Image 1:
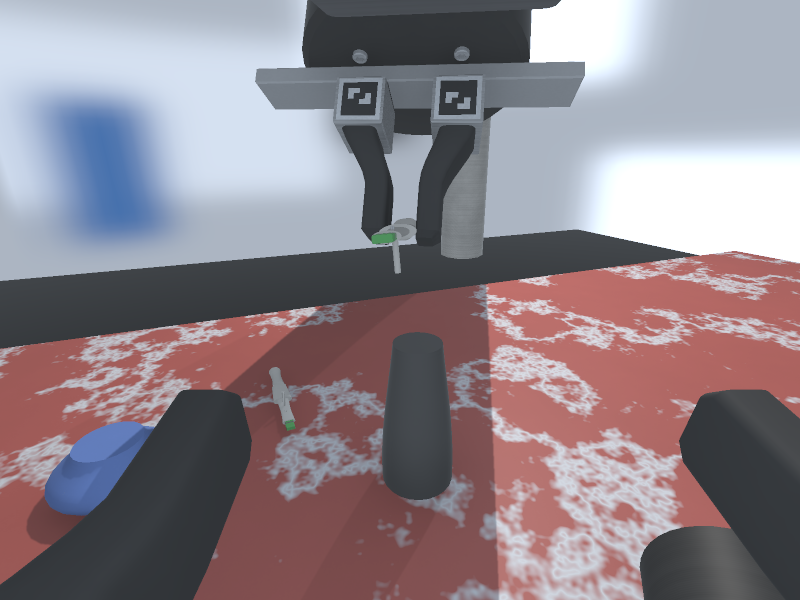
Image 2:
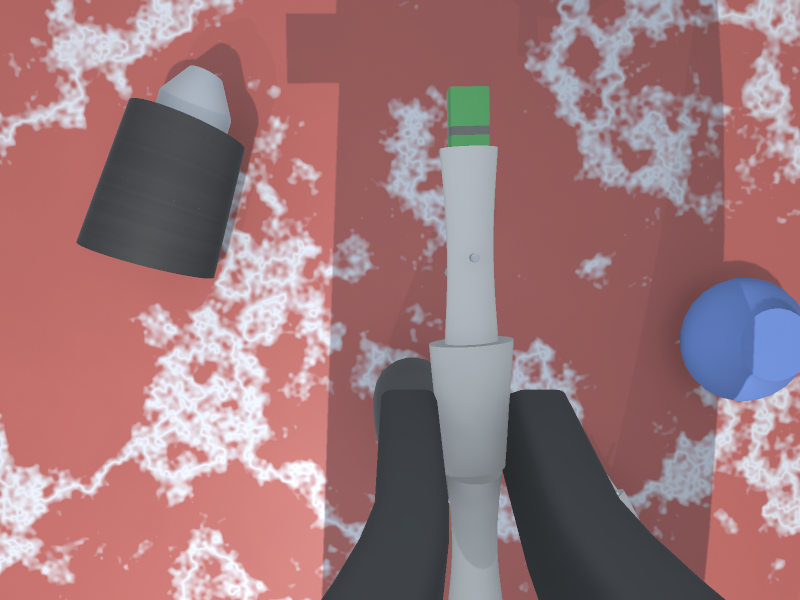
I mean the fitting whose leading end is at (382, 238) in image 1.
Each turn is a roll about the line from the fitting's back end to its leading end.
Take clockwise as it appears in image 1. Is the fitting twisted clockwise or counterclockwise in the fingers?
Counterclockwise
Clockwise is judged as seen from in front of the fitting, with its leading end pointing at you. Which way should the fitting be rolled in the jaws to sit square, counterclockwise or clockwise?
Clockwise
